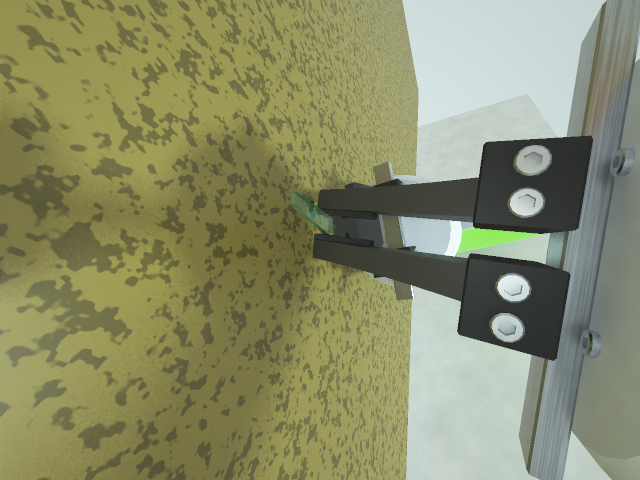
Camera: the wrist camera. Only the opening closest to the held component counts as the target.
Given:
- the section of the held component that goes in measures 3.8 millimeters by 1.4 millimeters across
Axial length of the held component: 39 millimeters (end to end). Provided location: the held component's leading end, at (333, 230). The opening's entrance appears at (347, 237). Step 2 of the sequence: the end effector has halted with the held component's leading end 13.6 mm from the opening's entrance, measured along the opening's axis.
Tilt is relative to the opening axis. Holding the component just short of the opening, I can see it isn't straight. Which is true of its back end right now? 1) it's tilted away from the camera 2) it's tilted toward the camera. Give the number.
2
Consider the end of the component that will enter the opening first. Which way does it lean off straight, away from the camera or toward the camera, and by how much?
Away from the camera, 15°
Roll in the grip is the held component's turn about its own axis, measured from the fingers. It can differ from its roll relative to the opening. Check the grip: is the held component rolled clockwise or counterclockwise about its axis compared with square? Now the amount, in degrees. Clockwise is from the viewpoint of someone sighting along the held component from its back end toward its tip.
Hard to tell from this view: somewhere between 15° clockwise and 15° counterclockwise. A closer look or another angle would help.
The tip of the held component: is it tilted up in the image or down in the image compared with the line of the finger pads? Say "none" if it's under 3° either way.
down
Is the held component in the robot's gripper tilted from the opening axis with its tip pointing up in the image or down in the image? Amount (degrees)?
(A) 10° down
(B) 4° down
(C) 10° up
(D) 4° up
A
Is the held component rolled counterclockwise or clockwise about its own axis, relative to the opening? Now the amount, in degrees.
Unclear from this view: somewhere between 31° clockwise and 1° clockwise. A closer look or another angle would help.
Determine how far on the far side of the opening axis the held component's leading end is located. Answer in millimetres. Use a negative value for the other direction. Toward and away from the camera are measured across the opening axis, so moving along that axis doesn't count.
-0.4
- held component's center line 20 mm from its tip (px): (317, 217)
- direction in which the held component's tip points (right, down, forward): [0.25, 0.15, 0.96]
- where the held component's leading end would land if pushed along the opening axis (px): (348, 231)
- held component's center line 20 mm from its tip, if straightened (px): (302, 227)
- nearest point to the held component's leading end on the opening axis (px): (331, 237)
